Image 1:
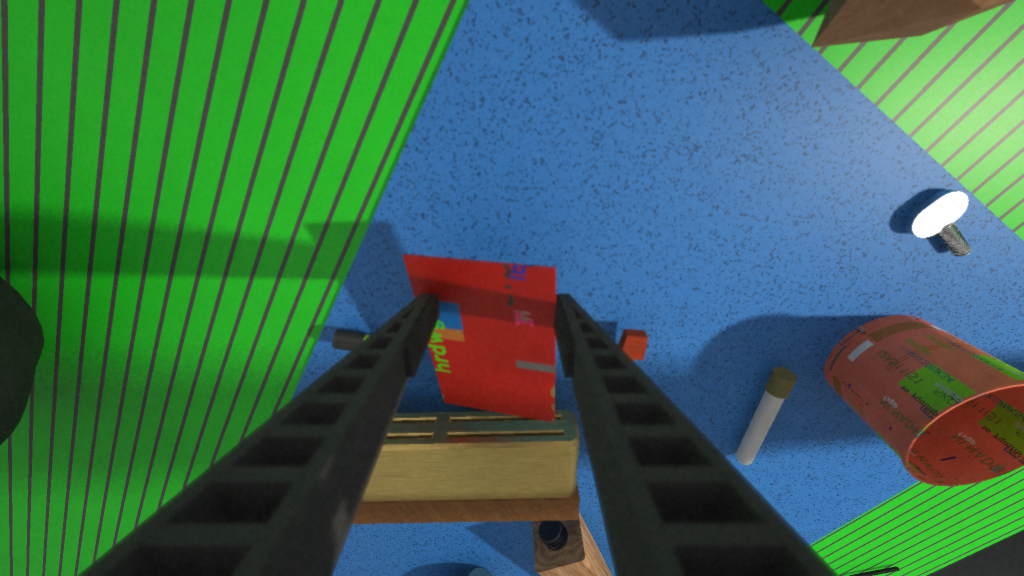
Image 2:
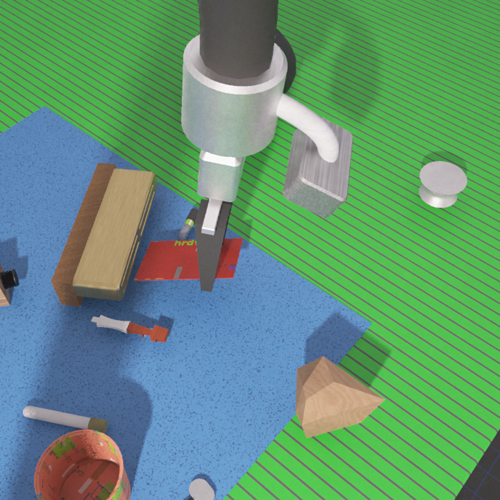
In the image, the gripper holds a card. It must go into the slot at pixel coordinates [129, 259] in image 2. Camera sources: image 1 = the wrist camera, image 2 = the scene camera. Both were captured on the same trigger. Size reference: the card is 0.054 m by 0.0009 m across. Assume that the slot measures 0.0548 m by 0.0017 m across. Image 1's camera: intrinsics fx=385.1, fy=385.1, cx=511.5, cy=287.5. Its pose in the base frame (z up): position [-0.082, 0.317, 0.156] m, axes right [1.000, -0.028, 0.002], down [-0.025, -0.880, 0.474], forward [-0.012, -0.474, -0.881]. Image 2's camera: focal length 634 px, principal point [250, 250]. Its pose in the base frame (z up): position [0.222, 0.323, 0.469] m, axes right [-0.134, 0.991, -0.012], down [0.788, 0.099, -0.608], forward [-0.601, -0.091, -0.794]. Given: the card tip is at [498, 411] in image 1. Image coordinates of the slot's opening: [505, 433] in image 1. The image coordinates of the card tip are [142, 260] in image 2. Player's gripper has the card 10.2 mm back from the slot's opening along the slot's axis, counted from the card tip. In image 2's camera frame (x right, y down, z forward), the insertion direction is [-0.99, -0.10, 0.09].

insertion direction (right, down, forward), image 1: [0.03, 0.88, 0.47]
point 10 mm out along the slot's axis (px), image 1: [504, 418]
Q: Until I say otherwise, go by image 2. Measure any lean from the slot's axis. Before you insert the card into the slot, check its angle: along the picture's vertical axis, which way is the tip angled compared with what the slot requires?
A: Down
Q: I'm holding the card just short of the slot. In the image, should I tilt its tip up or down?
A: Up
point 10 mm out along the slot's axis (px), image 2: [140, 260]
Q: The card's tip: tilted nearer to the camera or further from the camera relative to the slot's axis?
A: further
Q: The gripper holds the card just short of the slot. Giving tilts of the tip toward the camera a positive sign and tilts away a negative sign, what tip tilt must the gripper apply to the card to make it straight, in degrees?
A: +7°
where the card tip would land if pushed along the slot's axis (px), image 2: [131, 259]
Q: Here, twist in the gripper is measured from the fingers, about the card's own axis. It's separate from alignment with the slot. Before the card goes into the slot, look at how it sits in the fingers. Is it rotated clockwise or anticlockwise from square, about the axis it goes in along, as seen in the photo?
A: It's rotated clockwise from square.
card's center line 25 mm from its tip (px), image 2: [169, 259]
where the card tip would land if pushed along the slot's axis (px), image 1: [498, 427]
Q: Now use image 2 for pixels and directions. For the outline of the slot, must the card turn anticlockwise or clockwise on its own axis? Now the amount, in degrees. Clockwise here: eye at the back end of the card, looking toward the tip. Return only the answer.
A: anticlockwise, 15 deg
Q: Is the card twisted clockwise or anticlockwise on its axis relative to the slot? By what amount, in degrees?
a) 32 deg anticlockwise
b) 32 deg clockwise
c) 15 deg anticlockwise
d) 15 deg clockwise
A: d
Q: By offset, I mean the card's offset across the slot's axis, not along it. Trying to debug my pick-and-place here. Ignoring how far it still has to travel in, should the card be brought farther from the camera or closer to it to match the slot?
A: Closer
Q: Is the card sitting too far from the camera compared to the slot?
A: Yes
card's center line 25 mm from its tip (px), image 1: [493, 377]
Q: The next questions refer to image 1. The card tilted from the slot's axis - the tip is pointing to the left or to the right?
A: right
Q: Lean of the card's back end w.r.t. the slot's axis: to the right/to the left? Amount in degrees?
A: left, 3 deg
